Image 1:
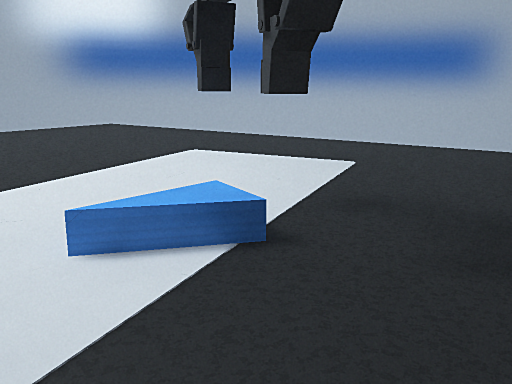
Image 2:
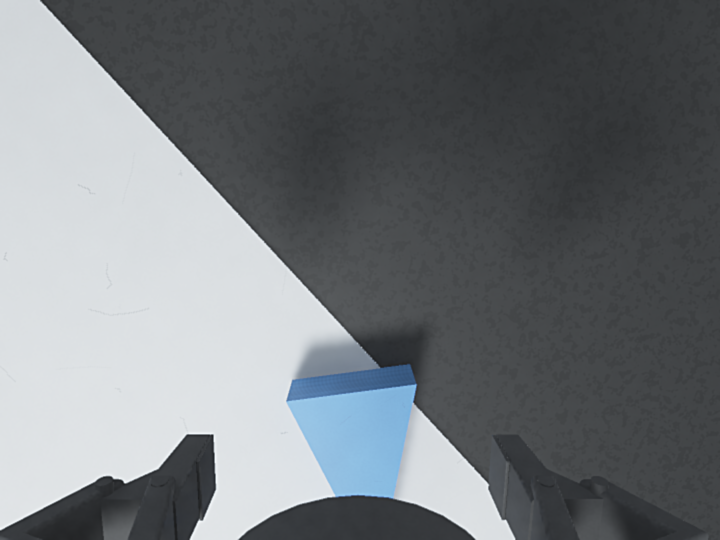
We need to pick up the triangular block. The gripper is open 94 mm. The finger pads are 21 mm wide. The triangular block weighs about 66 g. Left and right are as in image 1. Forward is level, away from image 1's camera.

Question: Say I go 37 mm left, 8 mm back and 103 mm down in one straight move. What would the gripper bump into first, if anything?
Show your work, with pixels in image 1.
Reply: Path of the gripper's tip: [243, 92] to [181, 263]
Height above the table: 82 mm to -21 mm
After 87 mm, a finger hits the table at [200, 259].
Answer: The table
